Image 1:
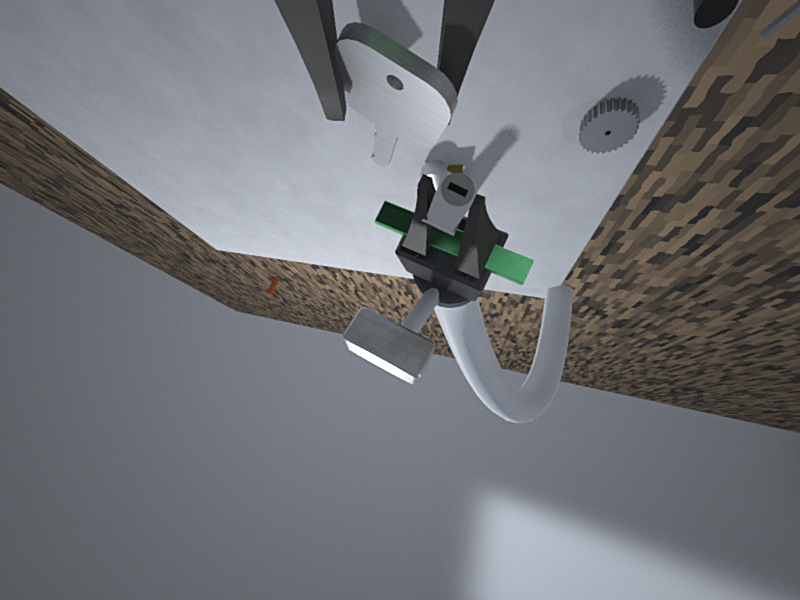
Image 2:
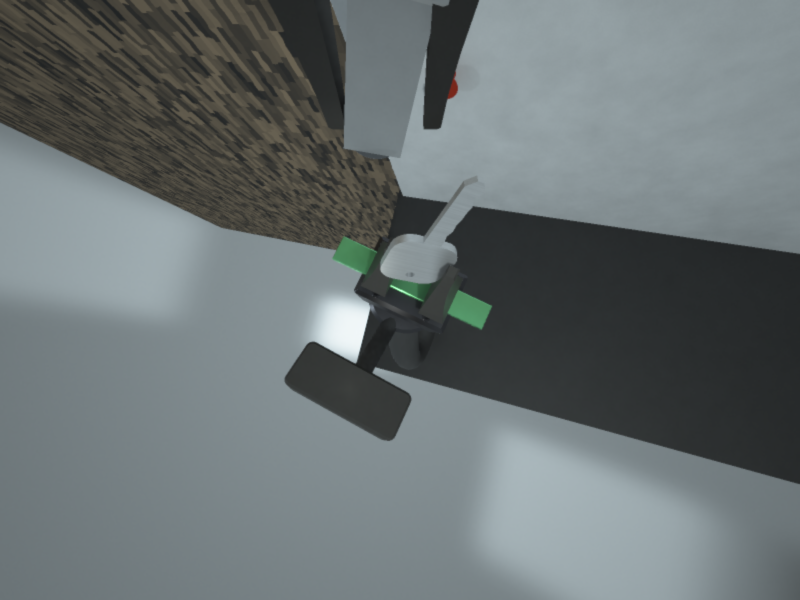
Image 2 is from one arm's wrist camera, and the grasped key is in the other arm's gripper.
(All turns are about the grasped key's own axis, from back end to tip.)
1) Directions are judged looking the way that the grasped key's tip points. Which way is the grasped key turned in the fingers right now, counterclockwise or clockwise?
clockwise

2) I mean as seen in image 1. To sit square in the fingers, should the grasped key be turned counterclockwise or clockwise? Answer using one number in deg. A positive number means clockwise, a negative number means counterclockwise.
-22.9

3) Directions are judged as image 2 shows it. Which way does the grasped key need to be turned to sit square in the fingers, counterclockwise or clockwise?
clockwise

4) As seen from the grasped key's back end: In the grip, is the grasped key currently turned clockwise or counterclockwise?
clockwise

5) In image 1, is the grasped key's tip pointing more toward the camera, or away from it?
away
